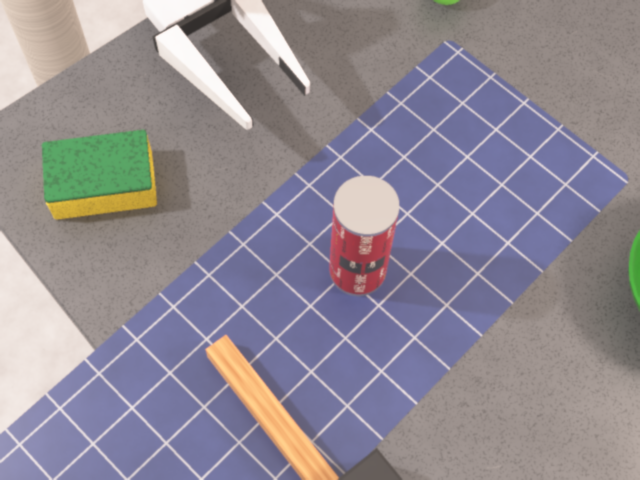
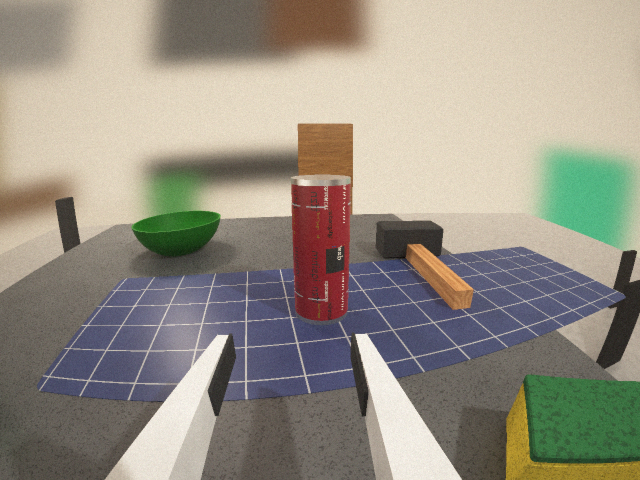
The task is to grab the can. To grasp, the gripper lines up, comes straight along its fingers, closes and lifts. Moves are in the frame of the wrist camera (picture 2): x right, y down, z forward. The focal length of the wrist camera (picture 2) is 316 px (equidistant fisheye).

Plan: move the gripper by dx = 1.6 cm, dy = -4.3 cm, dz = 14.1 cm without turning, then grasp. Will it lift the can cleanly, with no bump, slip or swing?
Yes.
